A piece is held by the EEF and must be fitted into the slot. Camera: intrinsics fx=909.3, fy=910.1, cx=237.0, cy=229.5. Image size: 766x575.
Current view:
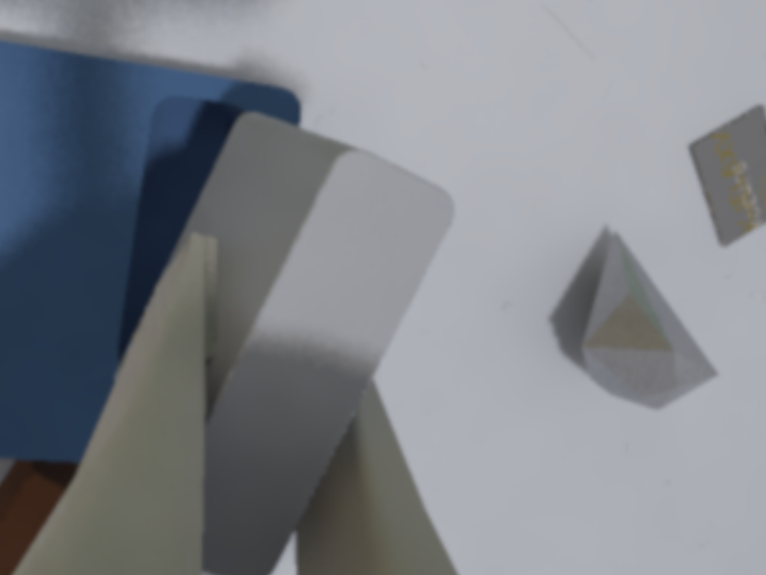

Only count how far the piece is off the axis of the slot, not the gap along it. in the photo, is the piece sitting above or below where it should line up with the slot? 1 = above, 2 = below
1
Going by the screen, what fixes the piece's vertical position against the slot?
Bring it lower
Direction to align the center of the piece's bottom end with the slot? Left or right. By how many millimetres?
left, 0.4 mm
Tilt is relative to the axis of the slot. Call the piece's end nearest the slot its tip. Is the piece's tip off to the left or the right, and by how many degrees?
The right, 2.1°
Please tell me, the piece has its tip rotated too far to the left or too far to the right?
Too far to the right.
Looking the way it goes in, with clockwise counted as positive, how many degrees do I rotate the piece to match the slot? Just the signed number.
-16.7
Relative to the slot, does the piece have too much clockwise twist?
Yes.
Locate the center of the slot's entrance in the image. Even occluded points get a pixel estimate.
(184, 241)
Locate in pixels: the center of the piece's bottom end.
(217, 267)
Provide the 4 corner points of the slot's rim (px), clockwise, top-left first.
(154, 91), (255, 107), (211, 380), (113, 373)
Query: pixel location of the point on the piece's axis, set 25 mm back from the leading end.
(248, 307)
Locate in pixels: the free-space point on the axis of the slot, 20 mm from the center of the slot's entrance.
(204, 263)
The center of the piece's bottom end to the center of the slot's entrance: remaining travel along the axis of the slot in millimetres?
29.6 mm
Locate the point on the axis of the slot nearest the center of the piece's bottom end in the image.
(215, 275)
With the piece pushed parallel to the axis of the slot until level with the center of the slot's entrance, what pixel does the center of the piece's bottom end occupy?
(185, 234)
